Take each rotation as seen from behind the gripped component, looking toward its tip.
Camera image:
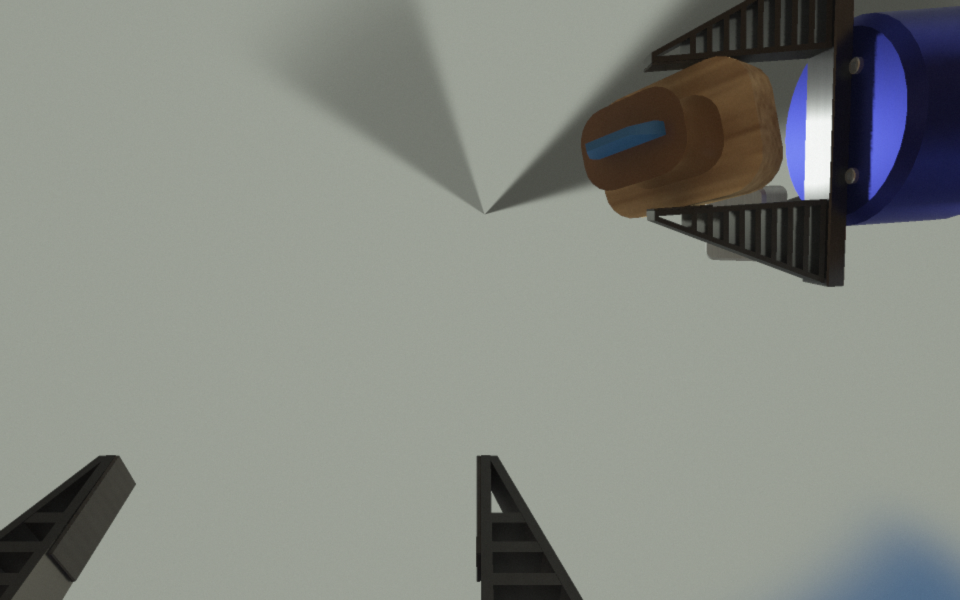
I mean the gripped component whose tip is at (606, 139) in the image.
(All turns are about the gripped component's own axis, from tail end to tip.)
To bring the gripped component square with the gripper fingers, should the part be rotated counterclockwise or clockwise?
Counterclockwise
